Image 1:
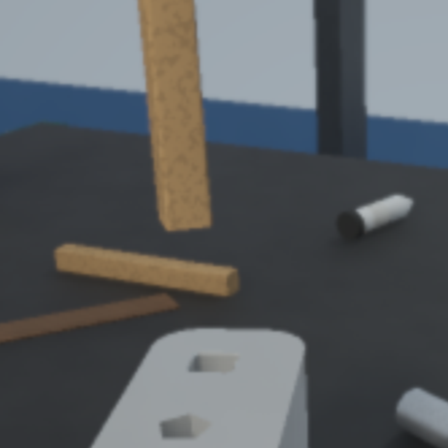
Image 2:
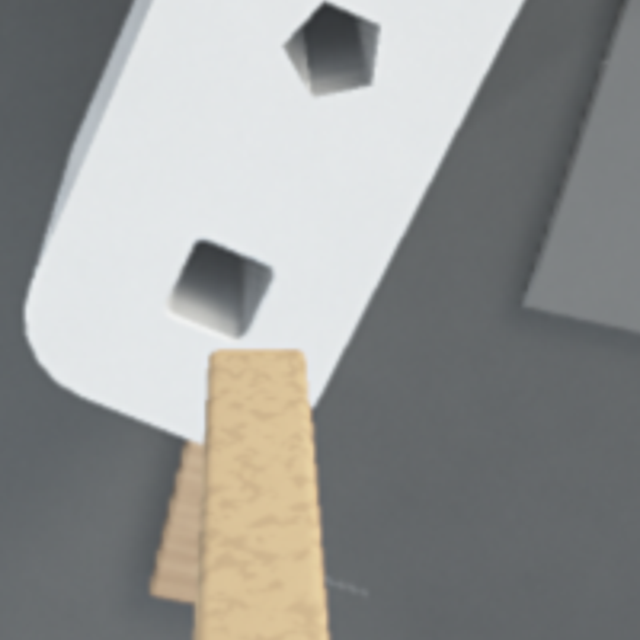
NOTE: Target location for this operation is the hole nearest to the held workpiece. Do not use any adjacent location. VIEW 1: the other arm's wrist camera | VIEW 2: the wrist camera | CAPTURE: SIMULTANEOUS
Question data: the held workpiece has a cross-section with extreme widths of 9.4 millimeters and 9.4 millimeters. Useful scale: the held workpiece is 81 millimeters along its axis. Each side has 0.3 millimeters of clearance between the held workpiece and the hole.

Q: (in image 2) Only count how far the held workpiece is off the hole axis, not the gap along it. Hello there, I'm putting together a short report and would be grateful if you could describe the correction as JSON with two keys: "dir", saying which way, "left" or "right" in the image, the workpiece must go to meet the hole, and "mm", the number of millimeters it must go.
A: {"dir": "left", "mm": 4.0}
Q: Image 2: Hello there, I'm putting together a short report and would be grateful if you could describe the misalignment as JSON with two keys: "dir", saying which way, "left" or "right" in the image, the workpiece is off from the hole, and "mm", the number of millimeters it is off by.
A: {"dir": "right", "mm": 4.0}
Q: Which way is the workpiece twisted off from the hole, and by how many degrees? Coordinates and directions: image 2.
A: Counterclockwise, 25°
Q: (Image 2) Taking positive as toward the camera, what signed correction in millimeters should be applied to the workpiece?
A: -3.3 mm
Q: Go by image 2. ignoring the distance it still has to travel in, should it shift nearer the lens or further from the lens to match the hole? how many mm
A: further from the lens, 3.3 mm
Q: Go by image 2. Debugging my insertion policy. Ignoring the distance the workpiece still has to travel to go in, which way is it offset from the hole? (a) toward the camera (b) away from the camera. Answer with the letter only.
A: a
